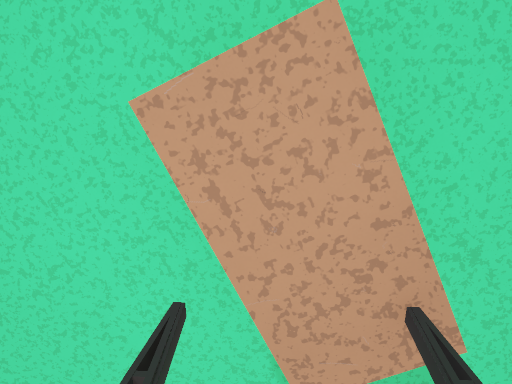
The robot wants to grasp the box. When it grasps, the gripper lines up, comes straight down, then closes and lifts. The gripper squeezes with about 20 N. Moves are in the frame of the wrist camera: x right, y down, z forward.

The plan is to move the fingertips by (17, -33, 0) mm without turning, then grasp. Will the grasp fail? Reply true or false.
true

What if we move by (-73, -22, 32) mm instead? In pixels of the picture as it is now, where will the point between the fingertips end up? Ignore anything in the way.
(92, 226)

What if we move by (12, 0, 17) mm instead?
(325, 296)

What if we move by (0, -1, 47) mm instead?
(283, 274)
